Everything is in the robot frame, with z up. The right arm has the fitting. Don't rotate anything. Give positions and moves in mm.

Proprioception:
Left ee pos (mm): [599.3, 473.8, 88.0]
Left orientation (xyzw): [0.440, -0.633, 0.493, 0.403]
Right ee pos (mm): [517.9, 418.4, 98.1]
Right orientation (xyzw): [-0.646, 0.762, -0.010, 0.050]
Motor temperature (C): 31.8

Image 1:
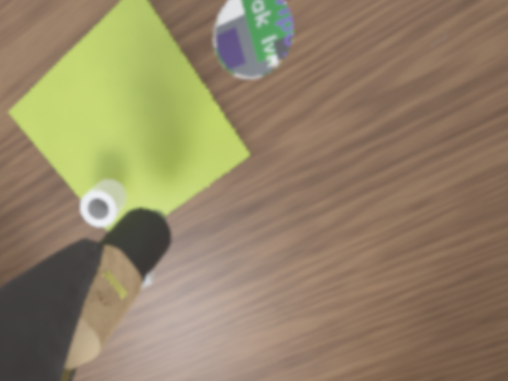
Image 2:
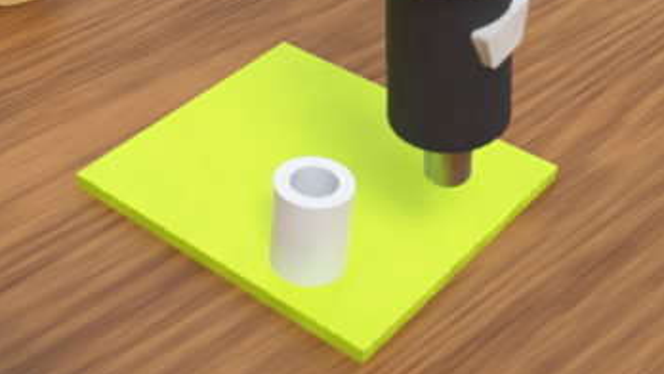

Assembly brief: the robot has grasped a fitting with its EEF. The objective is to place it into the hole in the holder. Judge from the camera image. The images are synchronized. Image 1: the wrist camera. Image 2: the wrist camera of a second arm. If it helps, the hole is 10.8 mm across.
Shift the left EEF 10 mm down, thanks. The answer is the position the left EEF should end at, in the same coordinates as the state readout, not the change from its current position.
[599.3, 473.8, 78.0]
